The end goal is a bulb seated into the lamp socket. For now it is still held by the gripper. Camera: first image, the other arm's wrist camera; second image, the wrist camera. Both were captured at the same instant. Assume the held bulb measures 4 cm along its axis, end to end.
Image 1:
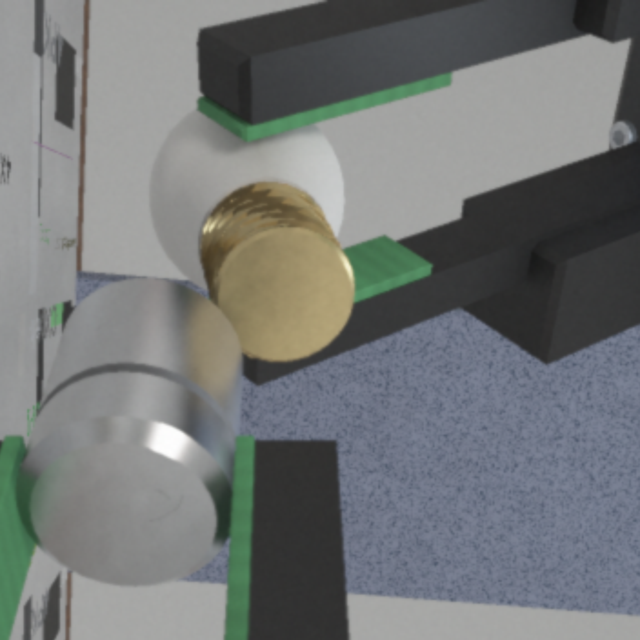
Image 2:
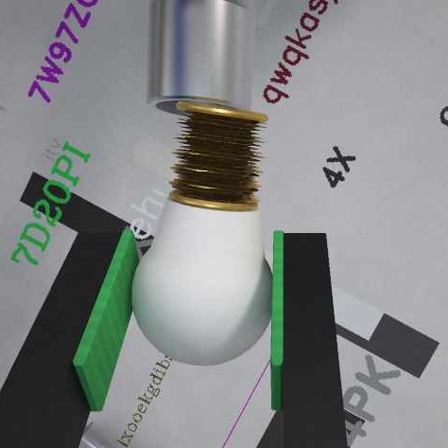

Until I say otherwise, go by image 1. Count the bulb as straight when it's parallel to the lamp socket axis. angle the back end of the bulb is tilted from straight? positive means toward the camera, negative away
-6°

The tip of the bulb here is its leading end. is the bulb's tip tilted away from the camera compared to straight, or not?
no
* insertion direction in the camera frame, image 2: [0.06, -0.99, -0.11]
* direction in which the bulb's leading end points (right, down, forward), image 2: [0.14, -0.96, -0.26]
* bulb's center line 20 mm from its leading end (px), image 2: [210, 241]
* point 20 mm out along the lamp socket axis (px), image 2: [195, 229]
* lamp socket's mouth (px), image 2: [199, 110]
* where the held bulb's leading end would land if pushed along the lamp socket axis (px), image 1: [285, 308]

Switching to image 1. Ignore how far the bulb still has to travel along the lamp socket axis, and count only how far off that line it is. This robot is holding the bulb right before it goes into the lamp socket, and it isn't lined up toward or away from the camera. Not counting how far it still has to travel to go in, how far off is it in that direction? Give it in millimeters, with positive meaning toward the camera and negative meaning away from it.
+7.0 mm

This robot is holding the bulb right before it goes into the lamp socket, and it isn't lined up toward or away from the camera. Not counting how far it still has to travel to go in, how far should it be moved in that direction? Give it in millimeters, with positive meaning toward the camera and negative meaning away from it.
-7.0 mm
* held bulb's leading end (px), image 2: [223, 108]
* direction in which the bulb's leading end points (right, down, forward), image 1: [0.15, 0.59, -0.80]
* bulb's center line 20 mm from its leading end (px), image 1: [256, 225]
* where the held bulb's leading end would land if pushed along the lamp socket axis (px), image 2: [223, 94]
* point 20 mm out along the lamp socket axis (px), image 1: [169, 264]
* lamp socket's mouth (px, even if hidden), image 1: [152, 359]

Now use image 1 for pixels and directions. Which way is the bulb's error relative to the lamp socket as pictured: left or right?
Right

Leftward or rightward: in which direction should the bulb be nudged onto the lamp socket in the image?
Leftward
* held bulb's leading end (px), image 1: [285, 298]

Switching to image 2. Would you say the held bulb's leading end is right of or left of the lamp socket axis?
right

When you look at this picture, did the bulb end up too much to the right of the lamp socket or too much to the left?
right
